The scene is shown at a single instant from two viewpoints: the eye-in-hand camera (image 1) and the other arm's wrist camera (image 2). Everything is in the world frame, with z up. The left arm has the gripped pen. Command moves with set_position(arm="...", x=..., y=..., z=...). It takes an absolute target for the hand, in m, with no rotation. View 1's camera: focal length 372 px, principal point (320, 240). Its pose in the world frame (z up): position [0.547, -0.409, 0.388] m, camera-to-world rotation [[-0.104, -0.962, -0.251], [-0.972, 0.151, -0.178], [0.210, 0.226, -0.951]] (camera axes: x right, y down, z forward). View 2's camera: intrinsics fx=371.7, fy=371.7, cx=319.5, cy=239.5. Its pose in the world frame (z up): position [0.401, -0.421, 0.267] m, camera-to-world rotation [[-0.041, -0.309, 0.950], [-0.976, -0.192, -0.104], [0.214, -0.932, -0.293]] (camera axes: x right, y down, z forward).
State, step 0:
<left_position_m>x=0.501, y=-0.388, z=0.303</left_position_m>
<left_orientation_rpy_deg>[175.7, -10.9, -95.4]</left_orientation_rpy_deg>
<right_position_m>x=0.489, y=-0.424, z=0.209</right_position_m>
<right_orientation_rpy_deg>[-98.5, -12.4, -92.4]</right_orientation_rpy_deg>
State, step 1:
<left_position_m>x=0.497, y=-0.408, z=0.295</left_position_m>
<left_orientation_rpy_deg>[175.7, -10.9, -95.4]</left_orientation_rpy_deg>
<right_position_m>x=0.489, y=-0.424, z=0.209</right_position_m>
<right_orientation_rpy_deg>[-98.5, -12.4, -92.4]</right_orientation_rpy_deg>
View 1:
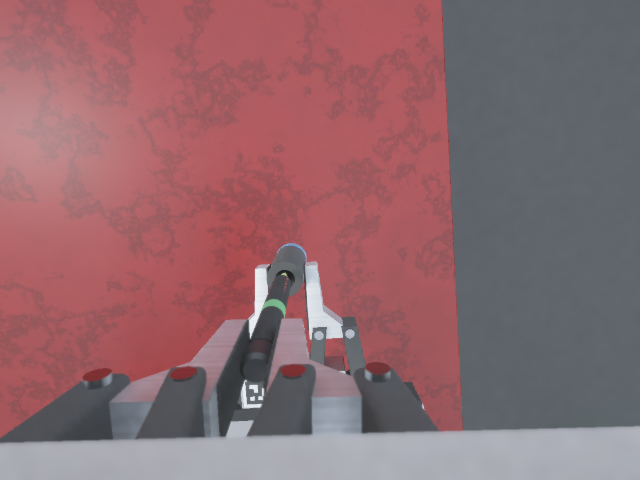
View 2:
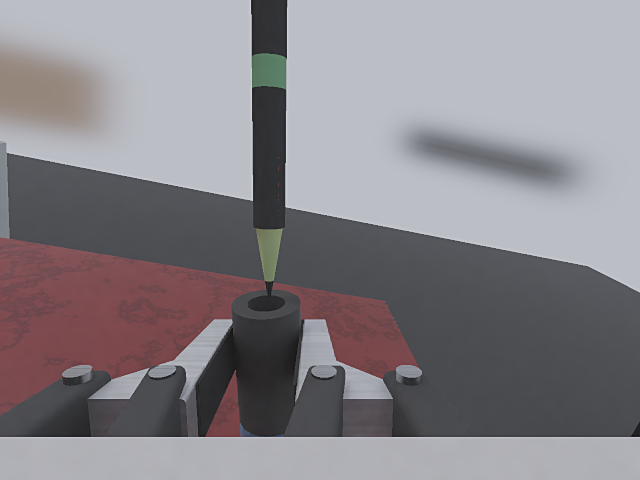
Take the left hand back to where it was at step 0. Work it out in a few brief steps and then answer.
Now at x=0.497, y=-0.408, z=0.295
Move by x=0.004, y=0.020, z=0.008
x: 0.497 + 0.004 = 0.501
y: -0.408 + 0.020 = -0.388
z: 0.295 + 0.008 = 0.303
Answer: set_position(arm="left", x=0.501, y=-0.388, z=0.303)
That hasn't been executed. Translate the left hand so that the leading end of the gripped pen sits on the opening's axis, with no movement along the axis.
set_position(arm="left", x=0.494, y=-0.408, z=0.295)
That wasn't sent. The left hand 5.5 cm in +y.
set_position(arm="left", x=0.497, y=-0.353, z=0.295)
